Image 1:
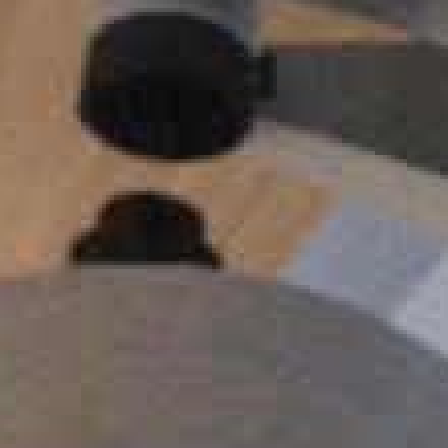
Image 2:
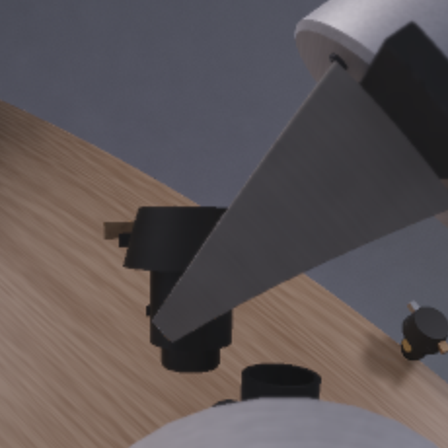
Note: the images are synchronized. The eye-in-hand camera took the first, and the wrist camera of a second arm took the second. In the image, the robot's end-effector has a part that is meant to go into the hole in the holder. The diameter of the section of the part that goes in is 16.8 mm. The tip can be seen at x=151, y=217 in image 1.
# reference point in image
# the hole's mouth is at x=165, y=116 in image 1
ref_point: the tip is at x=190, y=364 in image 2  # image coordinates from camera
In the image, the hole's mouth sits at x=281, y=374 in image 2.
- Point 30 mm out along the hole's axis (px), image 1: x=140, y=335
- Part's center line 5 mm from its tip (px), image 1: x=148, y=247
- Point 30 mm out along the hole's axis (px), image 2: x=290, y=268
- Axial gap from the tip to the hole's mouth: 1.1 mm
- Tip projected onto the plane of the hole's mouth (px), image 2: x=190, y=368
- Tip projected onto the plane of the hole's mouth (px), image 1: x=152, y=211
